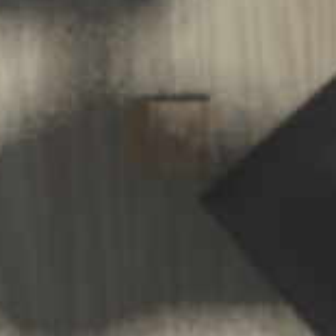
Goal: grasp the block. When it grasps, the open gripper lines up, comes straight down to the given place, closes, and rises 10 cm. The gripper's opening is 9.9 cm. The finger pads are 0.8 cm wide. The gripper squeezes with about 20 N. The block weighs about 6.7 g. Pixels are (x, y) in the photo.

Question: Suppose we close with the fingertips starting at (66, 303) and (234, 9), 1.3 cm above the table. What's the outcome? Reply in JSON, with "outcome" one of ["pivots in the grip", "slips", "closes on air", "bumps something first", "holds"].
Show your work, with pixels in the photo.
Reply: Way in: clear.
The fingers overlap it by 1.4 cm from their tips.
Width at the pads: 2.3 cm
Once gripped, the pads press on it about 5° from head-on.
Weight: about 6.7 g
Center of mass: (171, 136), 0.3 cm horizontally from the middle of where it's gripped
The pads can hold that.
Answer: {"outcome": "holds"}
